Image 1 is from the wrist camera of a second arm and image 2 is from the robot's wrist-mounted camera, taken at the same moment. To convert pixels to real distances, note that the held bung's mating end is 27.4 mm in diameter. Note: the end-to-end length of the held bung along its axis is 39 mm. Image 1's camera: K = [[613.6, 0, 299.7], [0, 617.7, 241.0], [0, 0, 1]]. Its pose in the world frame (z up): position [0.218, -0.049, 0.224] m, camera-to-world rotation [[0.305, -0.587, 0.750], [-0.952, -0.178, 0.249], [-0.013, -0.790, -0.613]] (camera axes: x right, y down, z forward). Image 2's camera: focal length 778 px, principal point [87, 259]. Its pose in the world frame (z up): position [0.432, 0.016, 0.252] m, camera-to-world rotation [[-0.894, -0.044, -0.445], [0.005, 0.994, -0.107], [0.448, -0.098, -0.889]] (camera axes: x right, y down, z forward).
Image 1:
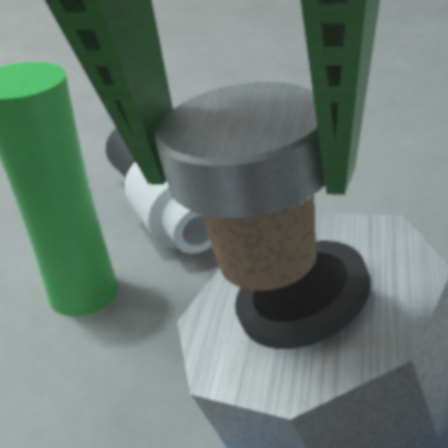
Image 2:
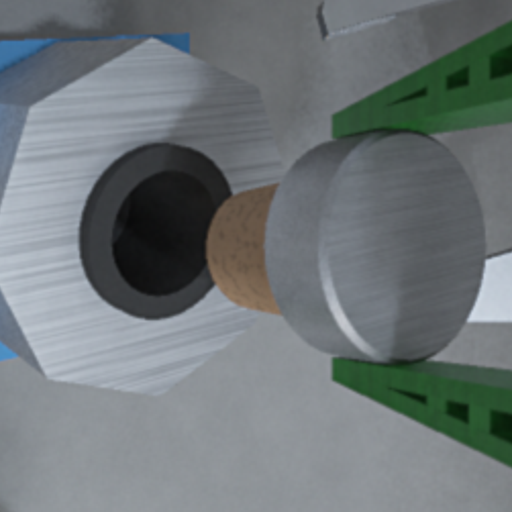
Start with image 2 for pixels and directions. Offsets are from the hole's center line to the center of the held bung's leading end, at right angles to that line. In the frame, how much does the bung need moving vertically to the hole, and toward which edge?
2.7 mm, toward the bottom edge
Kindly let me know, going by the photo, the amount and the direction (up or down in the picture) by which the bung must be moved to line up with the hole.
Down, 2.7 mm
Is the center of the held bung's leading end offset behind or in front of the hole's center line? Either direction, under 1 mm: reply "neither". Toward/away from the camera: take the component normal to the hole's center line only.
behind
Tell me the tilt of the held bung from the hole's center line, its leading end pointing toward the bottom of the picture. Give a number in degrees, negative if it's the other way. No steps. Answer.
11
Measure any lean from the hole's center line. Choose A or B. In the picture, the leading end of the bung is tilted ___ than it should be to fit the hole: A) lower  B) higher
A
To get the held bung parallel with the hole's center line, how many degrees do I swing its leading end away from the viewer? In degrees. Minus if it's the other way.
-6
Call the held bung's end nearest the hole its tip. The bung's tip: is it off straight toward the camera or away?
Away, by 6°.
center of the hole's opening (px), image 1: [299, 285]
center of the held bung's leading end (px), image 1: [267, 257]
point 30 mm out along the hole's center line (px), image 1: [260, 198]
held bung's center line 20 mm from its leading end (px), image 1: [255, 190]
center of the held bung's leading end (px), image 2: [256, 249]
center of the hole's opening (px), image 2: [166, 234]
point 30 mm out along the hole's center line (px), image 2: [258, 264]
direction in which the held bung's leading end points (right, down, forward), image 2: [-0.46, 0.00, 0.89]
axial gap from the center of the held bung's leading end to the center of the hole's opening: 18.4 mm
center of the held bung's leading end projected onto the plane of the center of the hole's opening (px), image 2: [201, 232]
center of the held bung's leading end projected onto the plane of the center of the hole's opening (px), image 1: [291, 309]
